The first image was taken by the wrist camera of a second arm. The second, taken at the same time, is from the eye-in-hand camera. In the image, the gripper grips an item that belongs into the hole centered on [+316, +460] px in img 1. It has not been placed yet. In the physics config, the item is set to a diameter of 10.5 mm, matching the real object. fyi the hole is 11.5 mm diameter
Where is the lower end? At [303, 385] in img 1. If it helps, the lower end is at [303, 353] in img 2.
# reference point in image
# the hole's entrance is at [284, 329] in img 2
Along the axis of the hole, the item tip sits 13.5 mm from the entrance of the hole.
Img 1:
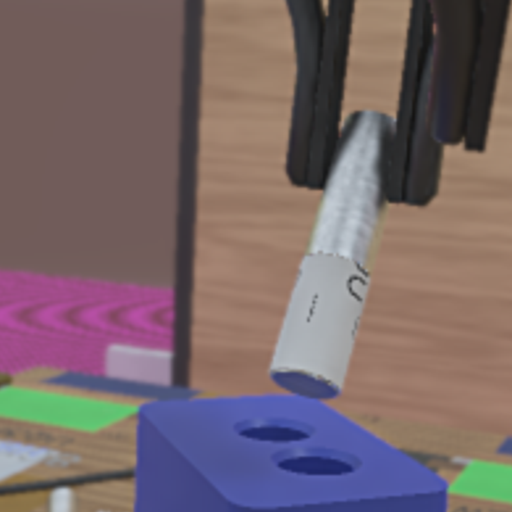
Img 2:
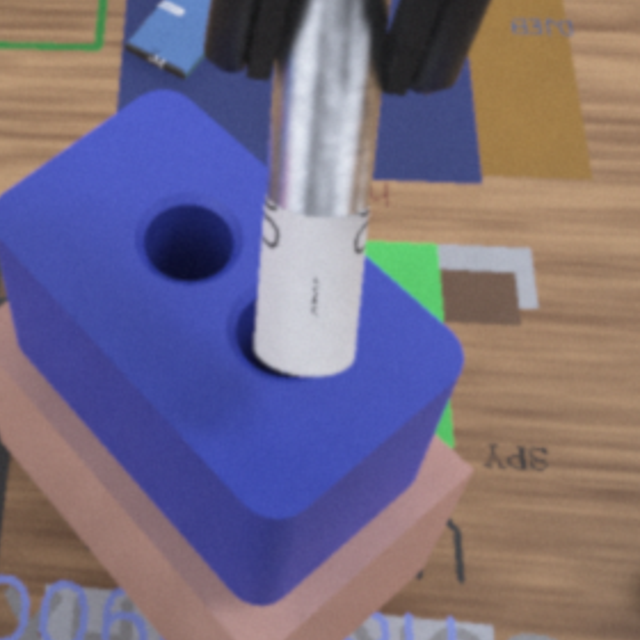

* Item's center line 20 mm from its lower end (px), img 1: [338, 261]
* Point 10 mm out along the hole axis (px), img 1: [319, 394]
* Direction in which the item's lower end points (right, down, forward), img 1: [-0.27, 0.85, -0.45]
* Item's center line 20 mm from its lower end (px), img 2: [318, 182]
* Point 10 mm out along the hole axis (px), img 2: [290, 290]
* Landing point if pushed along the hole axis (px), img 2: [294, 404]
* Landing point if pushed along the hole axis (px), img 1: [299, 479]
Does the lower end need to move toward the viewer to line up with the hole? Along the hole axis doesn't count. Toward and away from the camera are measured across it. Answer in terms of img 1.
No
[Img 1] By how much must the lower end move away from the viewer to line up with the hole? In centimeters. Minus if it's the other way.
0.94
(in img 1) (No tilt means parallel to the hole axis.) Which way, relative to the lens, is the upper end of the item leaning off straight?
Away from the lens
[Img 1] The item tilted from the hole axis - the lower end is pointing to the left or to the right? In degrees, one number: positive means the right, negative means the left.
-12.2
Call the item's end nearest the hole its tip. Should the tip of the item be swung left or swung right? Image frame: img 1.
It should be swung right.
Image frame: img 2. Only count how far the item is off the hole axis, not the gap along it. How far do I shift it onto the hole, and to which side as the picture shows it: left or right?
2.6 mm to the left
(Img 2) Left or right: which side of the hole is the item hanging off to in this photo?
right
